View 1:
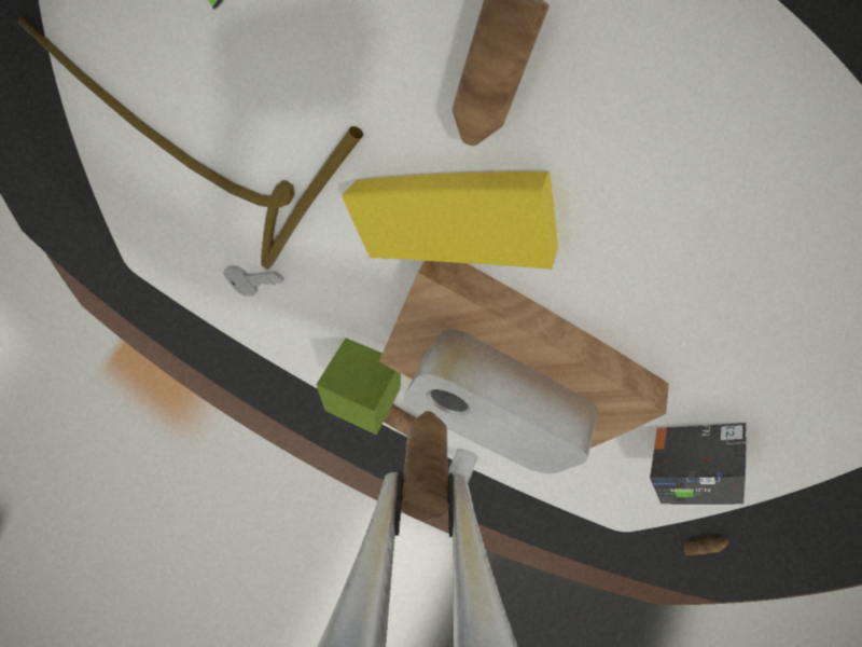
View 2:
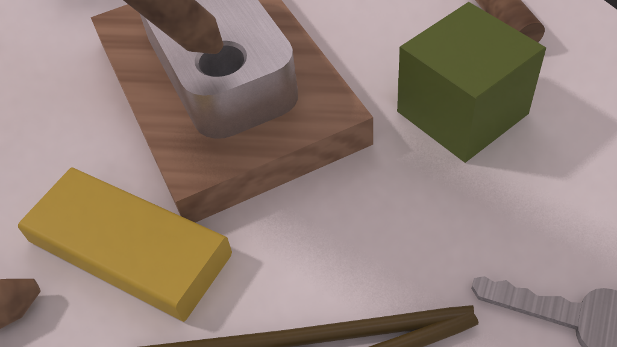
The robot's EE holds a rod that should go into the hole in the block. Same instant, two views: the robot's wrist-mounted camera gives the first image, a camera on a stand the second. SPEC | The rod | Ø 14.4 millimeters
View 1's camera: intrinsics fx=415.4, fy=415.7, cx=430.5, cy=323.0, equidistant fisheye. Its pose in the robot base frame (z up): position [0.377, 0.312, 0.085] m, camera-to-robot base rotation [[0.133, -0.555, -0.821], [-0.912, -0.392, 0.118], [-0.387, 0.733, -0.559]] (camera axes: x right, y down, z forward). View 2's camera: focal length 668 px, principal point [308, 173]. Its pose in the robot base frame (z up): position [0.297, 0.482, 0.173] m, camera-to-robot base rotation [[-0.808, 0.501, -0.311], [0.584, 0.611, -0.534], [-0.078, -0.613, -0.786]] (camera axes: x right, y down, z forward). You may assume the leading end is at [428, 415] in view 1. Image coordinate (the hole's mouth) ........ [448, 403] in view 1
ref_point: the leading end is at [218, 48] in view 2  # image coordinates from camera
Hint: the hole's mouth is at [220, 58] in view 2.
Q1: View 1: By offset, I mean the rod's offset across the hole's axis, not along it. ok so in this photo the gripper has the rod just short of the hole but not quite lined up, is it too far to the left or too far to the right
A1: too far to the left
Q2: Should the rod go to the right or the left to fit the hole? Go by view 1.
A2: It should go to the right.
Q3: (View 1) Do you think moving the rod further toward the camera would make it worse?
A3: Yes
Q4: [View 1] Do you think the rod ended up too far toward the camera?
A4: Yes
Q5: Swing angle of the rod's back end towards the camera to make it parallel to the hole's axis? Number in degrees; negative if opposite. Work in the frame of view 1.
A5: -29.4
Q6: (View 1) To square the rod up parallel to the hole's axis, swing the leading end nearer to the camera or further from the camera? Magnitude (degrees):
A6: 29.4 deg nearer
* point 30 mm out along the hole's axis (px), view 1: [417, 470]
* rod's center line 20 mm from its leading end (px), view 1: [426, 452]
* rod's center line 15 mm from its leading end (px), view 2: [186, 21]
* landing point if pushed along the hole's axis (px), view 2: [222, 68]
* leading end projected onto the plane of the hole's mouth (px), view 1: [437, 395]
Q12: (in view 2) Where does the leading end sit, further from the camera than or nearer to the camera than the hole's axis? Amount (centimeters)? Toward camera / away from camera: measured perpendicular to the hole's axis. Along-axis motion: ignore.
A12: 0.5 cm nearer
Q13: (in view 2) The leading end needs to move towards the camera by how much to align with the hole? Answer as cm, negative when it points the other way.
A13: -0.5
